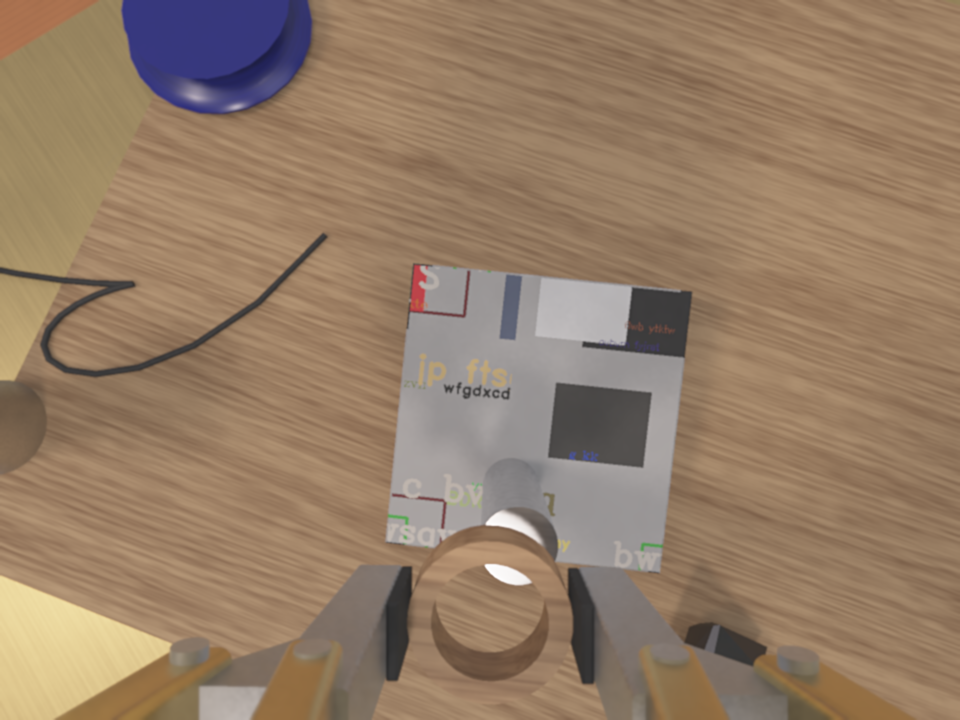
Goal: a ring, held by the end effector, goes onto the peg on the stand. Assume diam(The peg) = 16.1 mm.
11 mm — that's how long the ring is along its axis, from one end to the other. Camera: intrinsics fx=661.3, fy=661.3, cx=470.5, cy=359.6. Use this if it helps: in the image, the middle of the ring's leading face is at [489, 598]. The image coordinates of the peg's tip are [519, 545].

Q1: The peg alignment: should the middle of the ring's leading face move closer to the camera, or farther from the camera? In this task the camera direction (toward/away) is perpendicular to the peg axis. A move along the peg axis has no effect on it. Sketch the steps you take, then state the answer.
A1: Leading end at [489, 598], peg at [519, 545]
Gap along the axis ≈ 9.9 mm
Pushed straight on, it lands at [489, 579]
Its miss has a component of 32.3 px farther from the camera
Scale that way ≈ 4.83 px/mm
Offset = 32.3 / 4.83 = 6.7 mm
Answer: Closer
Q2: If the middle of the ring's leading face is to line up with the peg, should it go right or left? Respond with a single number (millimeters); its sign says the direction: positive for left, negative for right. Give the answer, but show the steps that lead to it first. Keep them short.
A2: Leading end at [489, 598], peg at [519, 545]
Gap along the axis ≈ 9.9 mm
Pushed straight on, it lands at [489, 579]
Its miss has a component of 31.3 px left
Scale that way ≈ 4.89 px/mm
Offset = 31.3 / 4.89 = 6.4 mm
Answer: -6.4
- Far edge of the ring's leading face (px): [494, 673]
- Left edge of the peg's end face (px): [479, 547]
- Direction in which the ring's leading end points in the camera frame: [0.03, -0.04, 1.00]
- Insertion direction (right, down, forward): [0.03, -0.04, 1.00]
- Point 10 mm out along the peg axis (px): [521, 562]
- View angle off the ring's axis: 22°
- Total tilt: 0°
